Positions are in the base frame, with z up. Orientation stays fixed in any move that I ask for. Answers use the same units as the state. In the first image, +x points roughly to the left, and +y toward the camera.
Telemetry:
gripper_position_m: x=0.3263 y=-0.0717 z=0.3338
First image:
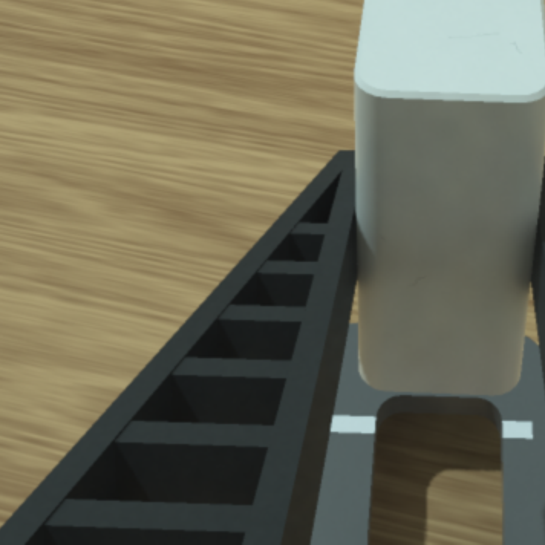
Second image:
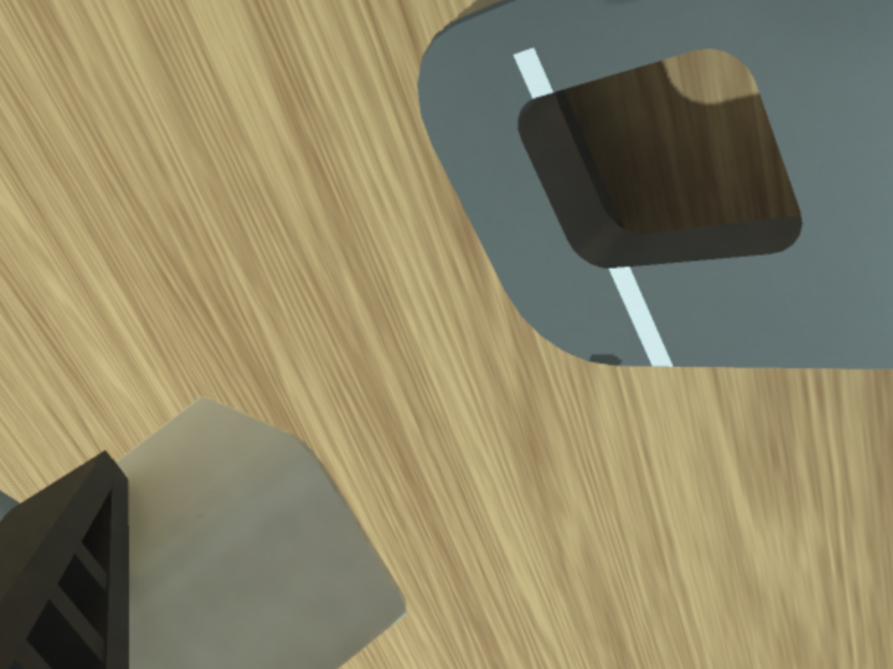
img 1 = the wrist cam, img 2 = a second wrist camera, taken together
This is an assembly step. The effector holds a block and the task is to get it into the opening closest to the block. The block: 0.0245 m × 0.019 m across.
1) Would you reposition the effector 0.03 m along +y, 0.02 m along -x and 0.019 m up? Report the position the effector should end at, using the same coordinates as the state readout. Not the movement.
x=0.3063 y=-0.0417 z=0.3528
